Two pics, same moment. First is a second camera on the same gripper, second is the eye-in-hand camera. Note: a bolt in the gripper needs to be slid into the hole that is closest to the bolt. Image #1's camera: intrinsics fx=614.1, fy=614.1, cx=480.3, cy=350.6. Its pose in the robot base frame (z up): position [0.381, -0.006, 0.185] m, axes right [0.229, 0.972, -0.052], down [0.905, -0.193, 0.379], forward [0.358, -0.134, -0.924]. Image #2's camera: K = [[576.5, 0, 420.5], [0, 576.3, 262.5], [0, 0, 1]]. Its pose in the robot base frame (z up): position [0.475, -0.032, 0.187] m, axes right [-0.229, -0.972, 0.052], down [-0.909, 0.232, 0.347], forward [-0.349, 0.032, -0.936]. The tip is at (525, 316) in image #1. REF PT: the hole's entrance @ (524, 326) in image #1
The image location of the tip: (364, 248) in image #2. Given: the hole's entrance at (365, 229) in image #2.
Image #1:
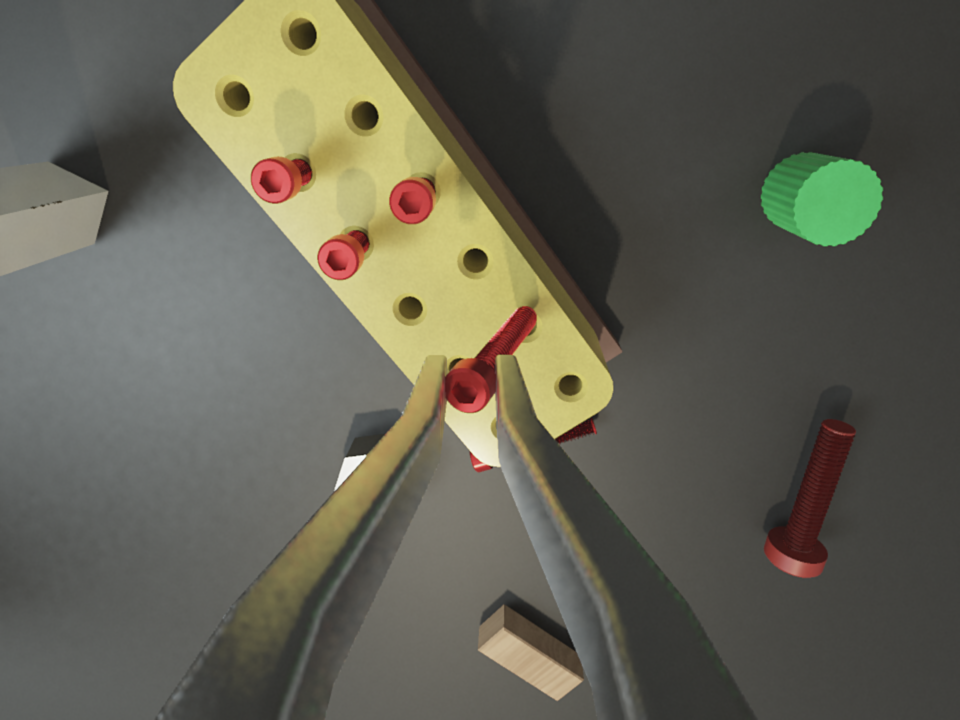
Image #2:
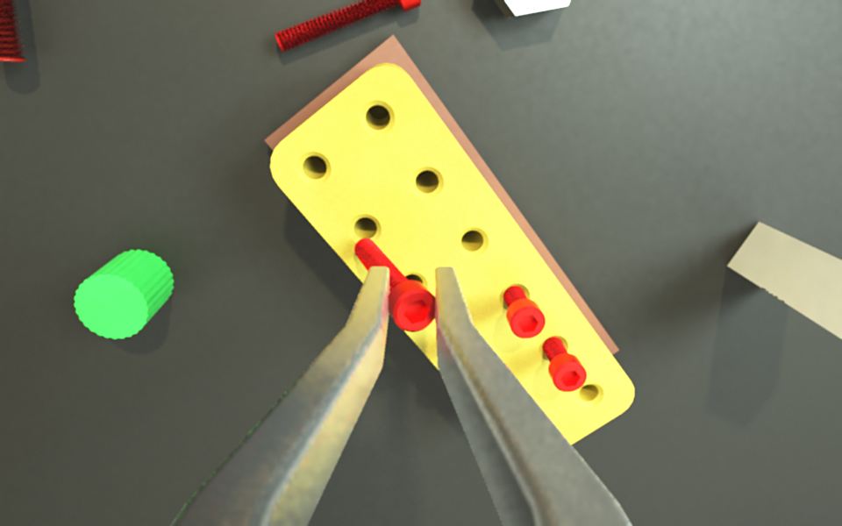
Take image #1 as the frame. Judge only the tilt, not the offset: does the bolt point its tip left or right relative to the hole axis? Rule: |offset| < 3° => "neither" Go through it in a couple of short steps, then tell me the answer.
Tip at (525, 316)
30 mm back along its center line: (486, 365)
If it were straight, that would be at (528, 366)
The difference has a component of 41.7 px left
At about 5.01 px/mm, that's 41.7 / 5.01 = 8.3 mm
Its rear end leans asin(8.3 / 30) = 16° that way, so its tip points right
Answer: right
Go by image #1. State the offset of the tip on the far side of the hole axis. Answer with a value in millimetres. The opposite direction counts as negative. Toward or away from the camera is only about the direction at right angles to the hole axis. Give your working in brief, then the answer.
Image #1: tip at (525, 316), hole at (524, 326)
Image #2: tip at (364, 248), hole at (365, 229)
Let g be the gap along the axis, d the offset away from image #1's camera, and s the offset to the right in image #1
s ≈ 0.4 mm
In image #1 it looks -2.4 mm out along the axis: 0.34 g + 0.94 d = -2.4
In image #2 it looks 4.8 mm out along the axis: 0.3 g - 0.93 d + 0.22 s = 4.8
Solving: g = 3.7 mm, d = -3.9 mm
Answer: -3.9
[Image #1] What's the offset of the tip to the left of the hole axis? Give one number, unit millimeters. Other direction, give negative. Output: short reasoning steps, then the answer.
Tip at (525, 316), hole at (524, 326)
Gap along the axis ≈ 3.7 mm
Pushed straight in, it lands at (525, 312)
Its miss has a component of 1.5 px right
Scale that way ≈ 4.01 px/mm
Offset = 1.5 / 4.01 = 0.4 mm
Answer: -0.4
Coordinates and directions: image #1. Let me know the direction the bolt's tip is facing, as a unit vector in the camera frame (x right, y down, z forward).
[0.33, -0.37, 0.87]
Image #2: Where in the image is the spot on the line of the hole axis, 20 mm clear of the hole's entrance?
(361, 254)
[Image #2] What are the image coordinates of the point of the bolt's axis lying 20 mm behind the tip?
(385, 273)
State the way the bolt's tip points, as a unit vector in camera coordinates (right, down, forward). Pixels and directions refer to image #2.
[-0.33, -0.31, 0.89]
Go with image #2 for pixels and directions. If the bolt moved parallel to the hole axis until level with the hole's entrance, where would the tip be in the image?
(365, 243)
